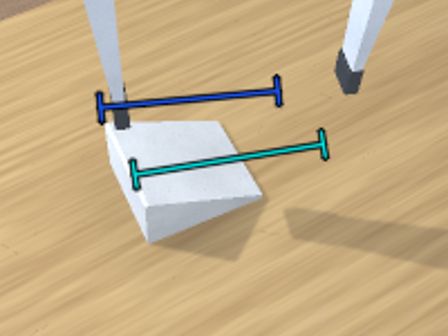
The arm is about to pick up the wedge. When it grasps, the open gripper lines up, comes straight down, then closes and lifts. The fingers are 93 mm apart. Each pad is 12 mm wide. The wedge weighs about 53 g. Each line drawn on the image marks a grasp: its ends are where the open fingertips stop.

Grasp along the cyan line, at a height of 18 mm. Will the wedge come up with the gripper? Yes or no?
No
